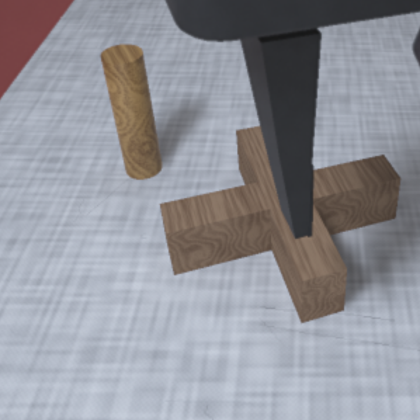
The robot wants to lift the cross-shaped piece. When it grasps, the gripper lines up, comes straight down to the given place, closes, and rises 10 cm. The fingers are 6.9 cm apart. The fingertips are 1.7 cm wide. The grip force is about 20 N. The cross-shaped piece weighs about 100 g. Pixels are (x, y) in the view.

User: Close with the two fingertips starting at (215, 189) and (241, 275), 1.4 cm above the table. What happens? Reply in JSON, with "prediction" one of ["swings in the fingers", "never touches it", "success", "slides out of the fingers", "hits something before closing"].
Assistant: {"prediction": "success"}
